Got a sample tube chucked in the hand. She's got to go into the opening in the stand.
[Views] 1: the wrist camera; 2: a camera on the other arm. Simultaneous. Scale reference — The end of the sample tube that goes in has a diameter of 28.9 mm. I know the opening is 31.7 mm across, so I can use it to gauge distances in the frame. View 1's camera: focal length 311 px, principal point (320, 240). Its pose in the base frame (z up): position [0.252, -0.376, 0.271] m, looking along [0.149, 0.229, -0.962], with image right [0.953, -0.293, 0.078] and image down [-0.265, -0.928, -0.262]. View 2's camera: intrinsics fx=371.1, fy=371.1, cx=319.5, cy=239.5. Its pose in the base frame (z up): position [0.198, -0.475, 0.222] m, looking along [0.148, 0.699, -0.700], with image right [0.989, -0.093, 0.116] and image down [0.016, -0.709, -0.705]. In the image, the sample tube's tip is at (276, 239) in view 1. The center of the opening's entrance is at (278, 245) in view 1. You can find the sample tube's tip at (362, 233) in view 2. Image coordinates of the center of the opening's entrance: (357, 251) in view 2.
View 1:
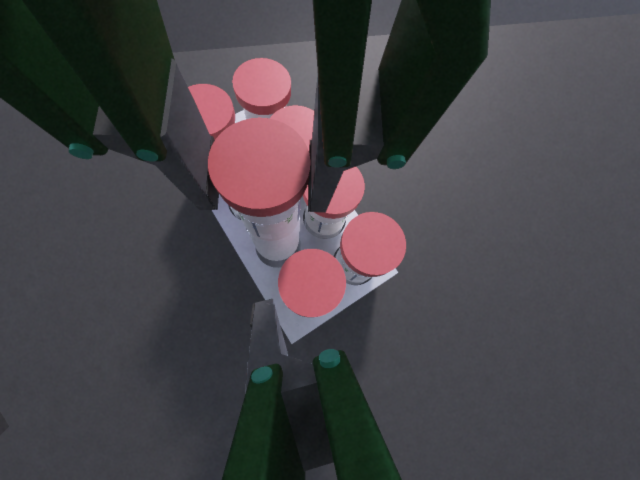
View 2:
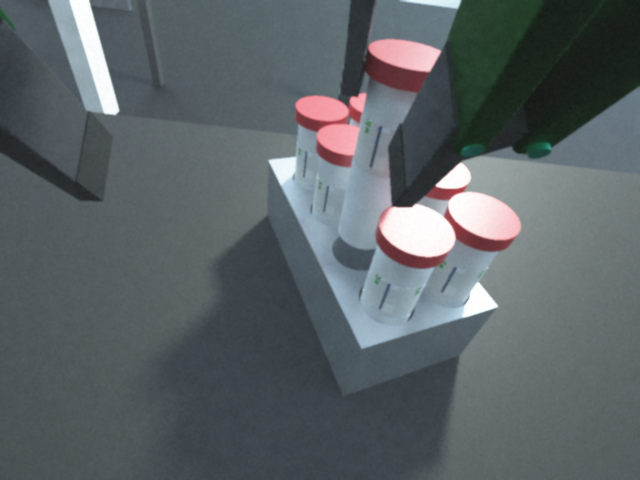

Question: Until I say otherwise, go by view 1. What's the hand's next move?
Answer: It's lined up and straight, so push it straight in.
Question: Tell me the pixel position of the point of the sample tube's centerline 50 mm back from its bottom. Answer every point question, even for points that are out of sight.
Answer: (271, 212)
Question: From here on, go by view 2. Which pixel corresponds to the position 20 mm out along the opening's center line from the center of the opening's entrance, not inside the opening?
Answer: (363, 228)
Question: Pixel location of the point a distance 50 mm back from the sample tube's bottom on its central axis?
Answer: (381, 161)
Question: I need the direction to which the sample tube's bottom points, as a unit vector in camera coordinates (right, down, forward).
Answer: [-0.12, 0.70, 0.70]
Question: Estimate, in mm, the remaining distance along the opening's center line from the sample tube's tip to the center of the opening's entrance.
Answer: 15.9 mm
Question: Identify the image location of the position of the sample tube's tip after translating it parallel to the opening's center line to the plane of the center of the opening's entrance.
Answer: (357, 251)
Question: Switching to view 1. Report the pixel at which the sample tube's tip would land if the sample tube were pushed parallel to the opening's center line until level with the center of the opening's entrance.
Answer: (278, 245)
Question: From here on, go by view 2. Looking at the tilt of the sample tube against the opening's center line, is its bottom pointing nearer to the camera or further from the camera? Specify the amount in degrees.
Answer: 0 degrees
